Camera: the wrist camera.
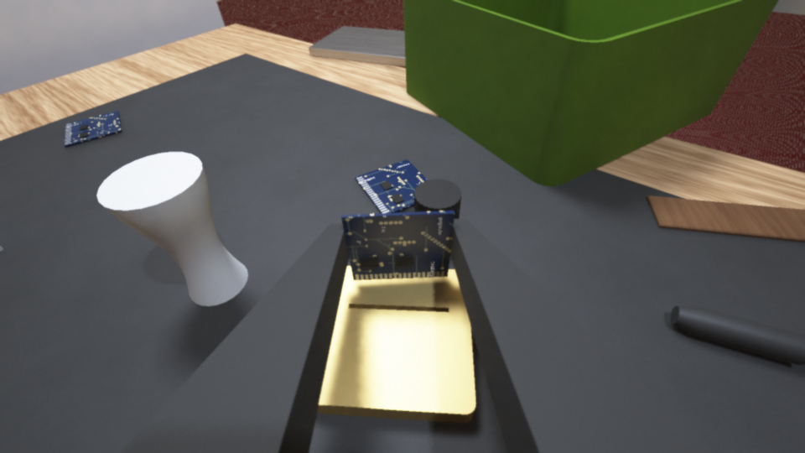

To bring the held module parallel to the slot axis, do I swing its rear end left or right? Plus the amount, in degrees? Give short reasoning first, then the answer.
Lower end at (400, 277)
30 mm back along its center line: (398, 227)
If it were straight, that would be at (397, 227)
The difference has a component of 1.6 px right
At about 2.7 px/mm, that's 1.6 / 2.7 = 0.6 mm
Its rear end leans asin(0.6 / 30) = 1° that way, so its lower end points left
=> Left, 1 degree
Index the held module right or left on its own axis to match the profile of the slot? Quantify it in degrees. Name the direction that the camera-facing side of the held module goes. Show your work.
Across its lower end, its midline runs from (353, 279) to (447, 275)
Matched to the slot, that would run from (354, 275) to (447, 279)
So it's rolled about 6° right
=> Left, 6 degrees
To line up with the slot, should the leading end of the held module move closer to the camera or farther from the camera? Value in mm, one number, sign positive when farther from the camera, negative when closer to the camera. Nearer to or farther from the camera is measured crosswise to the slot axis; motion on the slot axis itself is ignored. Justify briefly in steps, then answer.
Lower end at (400, 277), slot at (398, 307)
Gap along the axis ≈ 2.0 mm
Pushed straight in, it lands at (400, 280)
Its miss has a component of 27.2 px farther from the camera
Scale that way ≈ 1.99 px/mm
Offset = 27.2 / 1.99 = 13.7 mm
=> -13.7
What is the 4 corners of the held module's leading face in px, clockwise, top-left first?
(353, 277), (447, 274), (447, 277), (353, 280)
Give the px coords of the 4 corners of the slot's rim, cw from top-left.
(348, 303), (448, 307), (449, 312), (347, 308)
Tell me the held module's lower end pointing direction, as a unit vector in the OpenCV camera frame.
[0.02, 0.72, 0.70]
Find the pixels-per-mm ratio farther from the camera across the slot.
2.1
